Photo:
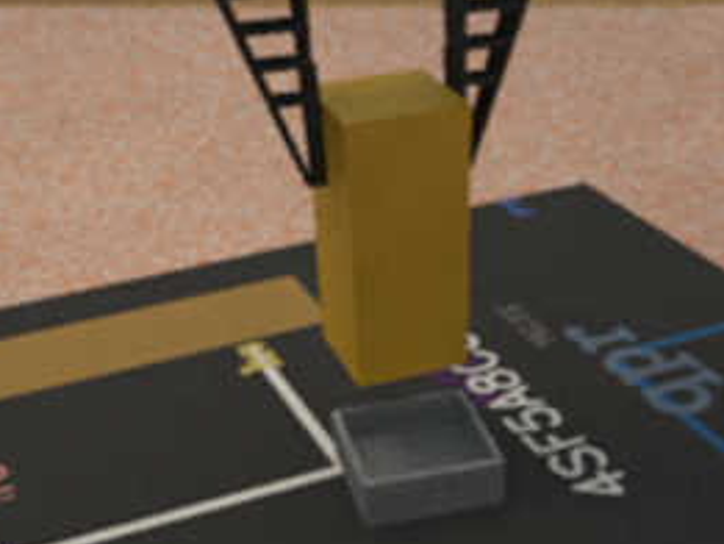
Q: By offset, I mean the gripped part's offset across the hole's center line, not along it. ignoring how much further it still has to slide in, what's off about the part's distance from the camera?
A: it's too far

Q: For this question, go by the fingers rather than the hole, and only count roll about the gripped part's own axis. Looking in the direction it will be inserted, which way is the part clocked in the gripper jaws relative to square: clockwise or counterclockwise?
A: Counterclockwise

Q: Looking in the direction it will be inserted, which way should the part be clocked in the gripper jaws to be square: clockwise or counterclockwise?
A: Clockwise

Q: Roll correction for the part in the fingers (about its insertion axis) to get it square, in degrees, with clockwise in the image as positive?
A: 5.7°

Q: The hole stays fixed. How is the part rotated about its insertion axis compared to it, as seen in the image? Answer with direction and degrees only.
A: counterclockwise 5.7 degrees

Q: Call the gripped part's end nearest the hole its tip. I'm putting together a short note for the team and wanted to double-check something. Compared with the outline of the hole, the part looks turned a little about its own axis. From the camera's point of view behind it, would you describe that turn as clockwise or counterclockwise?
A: Counterclockwise

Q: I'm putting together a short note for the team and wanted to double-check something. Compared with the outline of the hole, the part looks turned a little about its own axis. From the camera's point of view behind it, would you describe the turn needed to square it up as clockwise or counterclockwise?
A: Clockwise

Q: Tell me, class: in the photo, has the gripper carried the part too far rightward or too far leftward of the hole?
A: It has carried it too far leftward.

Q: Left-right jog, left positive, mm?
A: -4 mm
